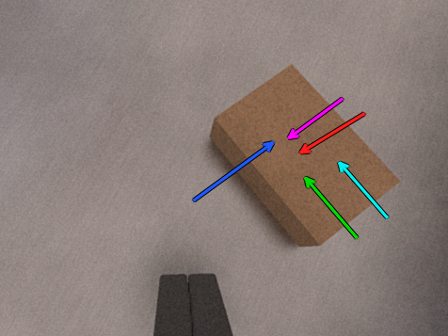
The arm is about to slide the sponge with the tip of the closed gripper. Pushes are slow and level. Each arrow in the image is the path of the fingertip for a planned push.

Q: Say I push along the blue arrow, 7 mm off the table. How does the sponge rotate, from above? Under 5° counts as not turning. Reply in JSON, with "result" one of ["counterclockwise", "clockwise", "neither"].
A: {"result": "clockwise"}
